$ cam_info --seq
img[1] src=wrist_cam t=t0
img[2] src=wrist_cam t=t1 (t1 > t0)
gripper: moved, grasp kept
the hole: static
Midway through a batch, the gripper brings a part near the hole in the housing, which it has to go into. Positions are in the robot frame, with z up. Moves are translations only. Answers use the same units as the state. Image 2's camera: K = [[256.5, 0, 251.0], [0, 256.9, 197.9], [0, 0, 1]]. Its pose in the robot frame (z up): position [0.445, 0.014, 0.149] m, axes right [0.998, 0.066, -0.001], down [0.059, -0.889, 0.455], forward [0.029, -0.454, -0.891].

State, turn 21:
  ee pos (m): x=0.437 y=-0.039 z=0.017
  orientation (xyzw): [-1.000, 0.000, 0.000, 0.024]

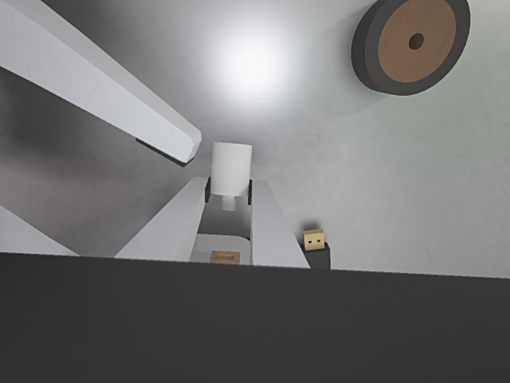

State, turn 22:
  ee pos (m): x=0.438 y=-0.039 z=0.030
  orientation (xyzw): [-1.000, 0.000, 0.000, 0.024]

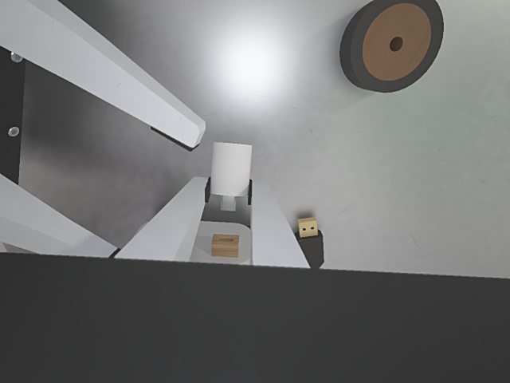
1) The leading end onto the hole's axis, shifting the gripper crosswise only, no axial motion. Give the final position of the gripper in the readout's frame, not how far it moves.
x=0.437 y=-0.039 z=0.032

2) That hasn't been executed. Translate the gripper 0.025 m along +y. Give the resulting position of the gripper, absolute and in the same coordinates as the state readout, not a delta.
x=0.438 y=-0.014 z=0.030

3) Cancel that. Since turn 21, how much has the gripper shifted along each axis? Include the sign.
x=0.001 y=0.000 z=0.013
